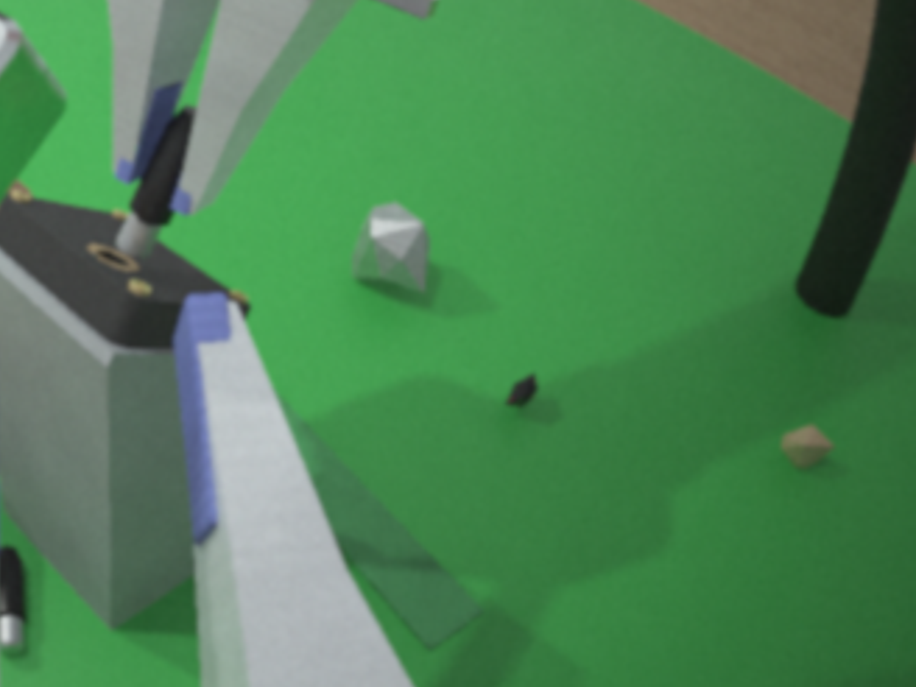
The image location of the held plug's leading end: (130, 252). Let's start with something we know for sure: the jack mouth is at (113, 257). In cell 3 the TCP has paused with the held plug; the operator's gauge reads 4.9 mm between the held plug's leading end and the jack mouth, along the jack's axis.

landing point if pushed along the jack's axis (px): (123, 266)
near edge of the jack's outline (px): (111, 262)
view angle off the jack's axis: 75°
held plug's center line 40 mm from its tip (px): (186, 136)
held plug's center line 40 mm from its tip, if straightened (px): (186, 129)

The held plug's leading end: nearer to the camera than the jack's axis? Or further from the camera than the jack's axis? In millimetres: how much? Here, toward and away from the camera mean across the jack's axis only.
Unclear from this view: probably between 11 mm nearer and 3 mm further. A closer look or another angle would help.

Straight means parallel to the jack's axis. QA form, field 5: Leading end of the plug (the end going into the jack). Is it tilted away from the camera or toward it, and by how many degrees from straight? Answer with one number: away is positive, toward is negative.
12°
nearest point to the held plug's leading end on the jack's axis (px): (119, 243)
